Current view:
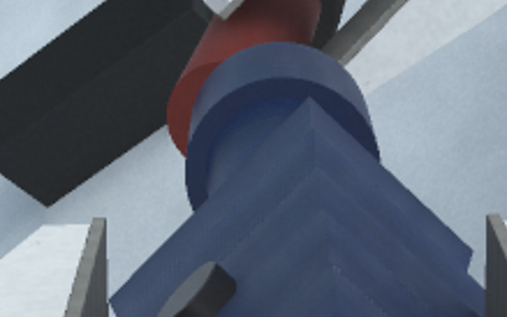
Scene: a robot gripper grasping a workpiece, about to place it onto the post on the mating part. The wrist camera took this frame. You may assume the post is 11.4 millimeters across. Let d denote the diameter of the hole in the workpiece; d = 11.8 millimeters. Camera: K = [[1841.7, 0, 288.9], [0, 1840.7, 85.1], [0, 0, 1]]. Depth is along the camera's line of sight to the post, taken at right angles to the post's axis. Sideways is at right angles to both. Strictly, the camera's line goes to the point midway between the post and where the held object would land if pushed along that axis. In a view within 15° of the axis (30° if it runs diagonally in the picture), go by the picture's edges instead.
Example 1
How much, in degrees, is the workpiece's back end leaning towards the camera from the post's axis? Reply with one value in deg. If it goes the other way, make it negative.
+6.1
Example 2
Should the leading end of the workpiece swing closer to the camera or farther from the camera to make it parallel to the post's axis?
Closer
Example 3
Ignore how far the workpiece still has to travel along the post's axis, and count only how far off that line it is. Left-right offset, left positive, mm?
-5.3 mm
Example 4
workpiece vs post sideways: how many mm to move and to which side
5.3 mm, left
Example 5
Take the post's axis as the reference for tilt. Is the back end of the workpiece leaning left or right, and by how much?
Right, 5.0°
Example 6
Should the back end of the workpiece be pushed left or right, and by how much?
Left, 5.0°
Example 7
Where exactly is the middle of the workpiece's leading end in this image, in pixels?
[280, 129]
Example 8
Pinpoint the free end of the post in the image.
[224, 118]
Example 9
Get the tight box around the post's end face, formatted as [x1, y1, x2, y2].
[166, 62, 283, 173]
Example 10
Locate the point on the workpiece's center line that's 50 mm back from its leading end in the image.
[292, 304]
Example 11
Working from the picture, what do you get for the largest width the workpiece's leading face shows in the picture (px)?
179 px
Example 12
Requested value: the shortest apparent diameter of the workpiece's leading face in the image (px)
173 px
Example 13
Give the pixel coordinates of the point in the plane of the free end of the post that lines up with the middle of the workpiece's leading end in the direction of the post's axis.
[281, 125]
